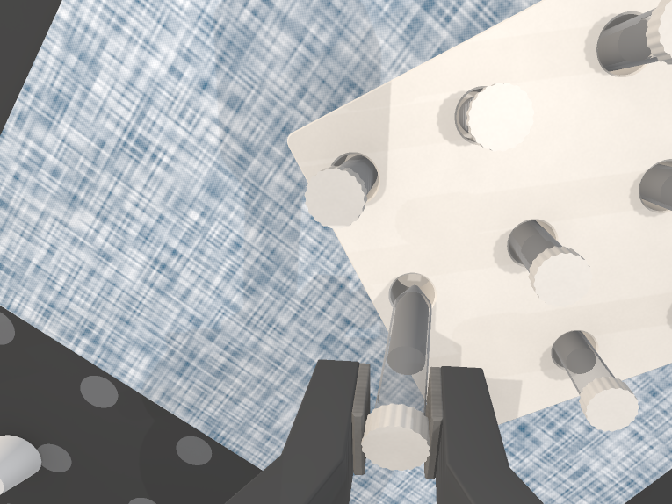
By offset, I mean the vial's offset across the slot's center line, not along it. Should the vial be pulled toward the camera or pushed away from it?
pushed

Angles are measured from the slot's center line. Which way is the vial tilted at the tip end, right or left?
Right

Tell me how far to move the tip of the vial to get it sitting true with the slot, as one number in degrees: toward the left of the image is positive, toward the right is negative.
2°

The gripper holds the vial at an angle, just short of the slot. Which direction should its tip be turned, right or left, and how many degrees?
Left, 2 degrees

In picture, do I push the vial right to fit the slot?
No

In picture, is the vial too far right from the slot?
Yes

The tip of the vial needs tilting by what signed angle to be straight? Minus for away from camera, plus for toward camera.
-12°

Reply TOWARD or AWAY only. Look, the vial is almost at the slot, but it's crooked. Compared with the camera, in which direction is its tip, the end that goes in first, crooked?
TOWARD

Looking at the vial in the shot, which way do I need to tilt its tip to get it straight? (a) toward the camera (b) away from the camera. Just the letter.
b
